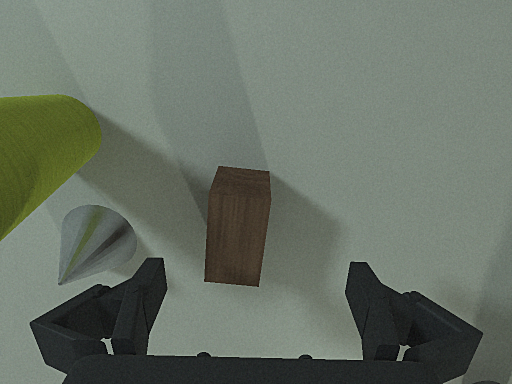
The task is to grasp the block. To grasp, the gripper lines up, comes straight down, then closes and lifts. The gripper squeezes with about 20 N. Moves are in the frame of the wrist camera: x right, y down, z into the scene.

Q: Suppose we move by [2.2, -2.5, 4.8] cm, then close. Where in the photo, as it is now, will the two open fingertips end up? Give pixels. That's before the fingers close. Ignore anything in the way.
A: [219, 217] and [359, 220]

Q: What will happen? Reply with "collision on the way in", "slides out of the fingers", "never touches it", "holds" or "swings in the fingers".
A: collision on the way in
